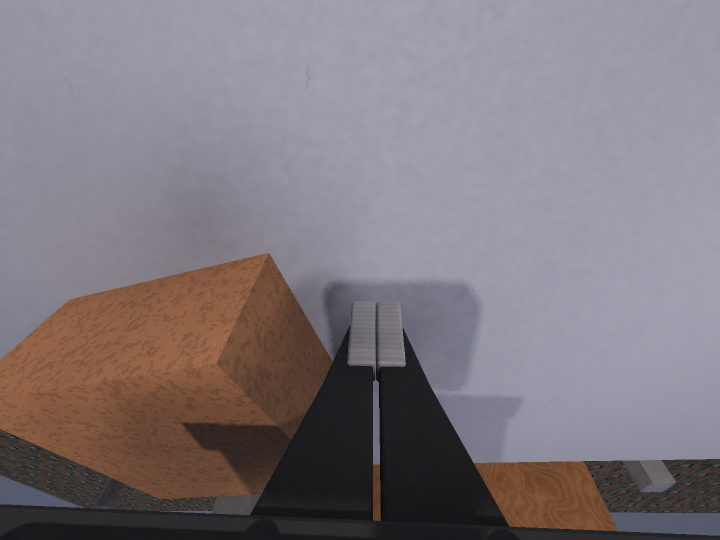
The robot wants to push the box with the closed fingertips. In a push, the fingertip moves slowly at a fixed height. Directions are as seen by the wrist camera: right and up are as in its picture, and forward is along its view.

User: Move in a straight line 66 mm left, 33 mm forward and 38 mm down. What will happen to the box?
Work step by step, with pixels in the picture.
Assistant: The push goes from (375, 311) to (206, 394).
In the picture, it goes mostly left.
The center of mass is at (206, 395). Projected to the push's height, it's at (198, 411).
The push's line passes above the center of mass.
Pushing left, above the center of mass, turns it counterclockwise.
Answer: It slides, and turns counterclockwise by about 10° (seen from above).
